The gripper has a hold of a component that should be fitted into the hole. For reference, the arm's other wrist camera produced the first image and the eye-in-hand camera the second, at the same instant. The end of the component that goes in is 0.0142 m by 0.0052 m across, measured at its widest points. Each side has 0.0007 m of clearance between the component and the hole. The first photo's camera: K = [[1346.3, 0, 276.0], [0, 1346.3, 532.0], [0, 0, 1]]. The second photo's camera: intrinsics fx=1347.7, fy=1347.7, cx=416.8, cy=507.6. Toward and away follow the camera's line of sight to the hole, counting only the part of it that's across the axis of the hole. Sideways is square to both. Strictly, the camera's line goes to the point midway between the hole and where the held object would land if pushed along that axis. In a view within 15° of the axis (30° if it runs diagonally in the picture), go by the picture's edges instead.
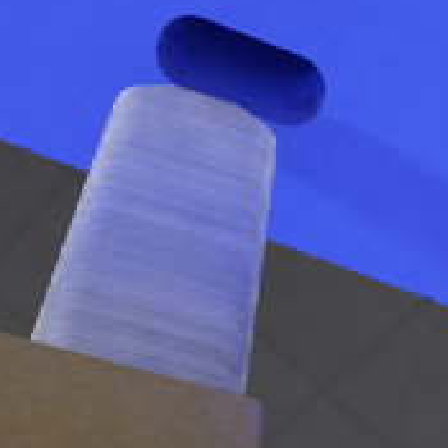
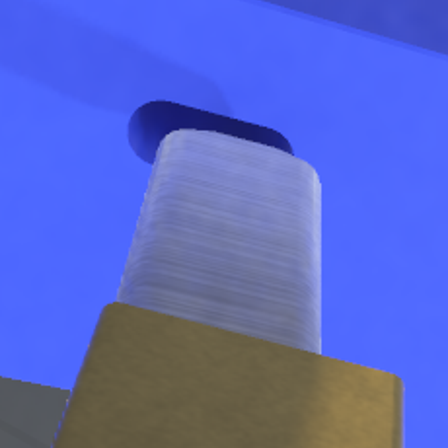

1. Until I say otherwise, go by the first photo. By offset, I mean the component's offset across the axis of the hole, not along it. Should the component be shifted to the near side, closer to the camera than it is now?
Yes
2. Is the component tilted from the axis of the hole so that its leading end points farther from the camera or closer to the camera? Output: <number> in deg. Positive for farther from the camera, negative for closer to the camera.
-4
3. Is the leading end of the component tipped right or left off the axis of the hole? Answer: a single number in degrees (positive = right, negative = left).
-5
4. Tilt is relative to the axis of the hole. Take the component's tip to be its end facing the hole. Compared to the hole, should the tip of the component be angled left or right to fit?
Right.
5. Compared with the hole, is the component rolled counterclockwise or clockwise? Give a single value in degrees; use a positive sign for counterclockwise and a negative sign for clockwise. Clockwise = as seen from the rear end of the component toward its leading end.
2
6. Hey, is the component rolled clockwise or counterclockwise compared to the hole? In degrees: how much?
Counterclockwise, 2 degrees
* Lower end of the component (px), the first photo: (200, 111)
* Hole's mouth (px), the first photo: (240, 72)
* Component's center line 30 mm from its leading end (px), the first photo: (155, 297)
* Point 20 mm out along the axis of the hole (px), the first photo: (205, 152)
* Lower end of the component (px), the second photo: (241, 156)
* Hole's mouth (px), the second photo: (211, 147)
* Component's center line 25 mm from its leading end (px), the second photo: (225, 274)
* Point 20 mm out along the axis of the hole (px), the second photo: (212, 254)
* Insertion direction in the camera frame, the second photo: [-0.12, -0.64, 0.76]
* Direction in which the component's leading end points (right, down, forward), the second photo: [-0.06, -0.56, 0.82]
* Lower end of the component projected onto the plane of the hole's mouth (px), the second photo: (240, 128)
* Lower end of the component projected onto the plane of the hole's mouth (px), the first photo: (210, 89)
